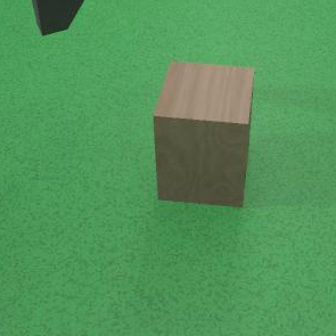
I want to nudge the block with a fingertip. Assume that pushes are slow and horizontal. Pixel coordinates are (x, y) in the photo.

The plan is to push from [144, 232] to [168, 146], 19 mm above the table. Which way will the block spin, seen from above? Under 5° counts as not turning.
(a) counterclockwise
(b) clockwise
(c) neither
b
